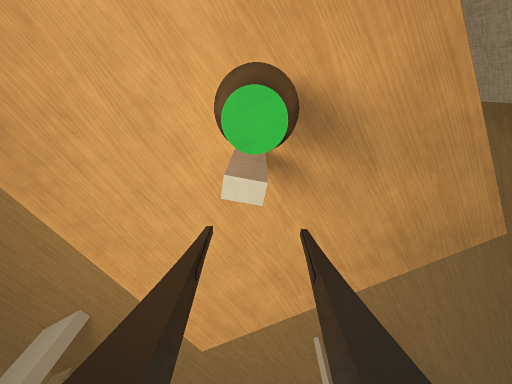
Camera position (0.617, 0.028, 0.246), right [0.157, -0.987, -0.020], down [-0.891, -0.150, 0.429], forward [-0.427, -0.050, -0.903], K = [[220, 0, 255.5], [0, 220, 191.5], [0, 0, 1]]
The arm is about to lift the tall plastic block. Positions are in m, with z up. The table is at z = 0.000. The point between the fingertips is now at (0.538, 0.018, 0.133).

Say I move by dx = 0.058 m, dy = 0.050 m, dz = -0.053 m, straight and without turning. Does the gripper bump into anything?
Yes.

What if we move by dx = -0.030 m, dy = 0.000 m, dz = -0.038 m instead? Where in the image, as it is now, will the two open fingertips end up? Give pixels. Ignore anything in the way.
(219, 231) and (284, 233)

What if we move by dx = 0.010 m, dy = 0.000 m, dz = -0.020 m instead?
(219, 200) and (298, 203)

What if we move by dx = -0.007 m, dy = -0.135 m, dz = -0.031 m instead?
(389, 238) and (458, 240)

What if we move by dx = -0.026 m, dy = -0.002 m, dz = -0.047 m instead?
(223, 222) and (286, 224)
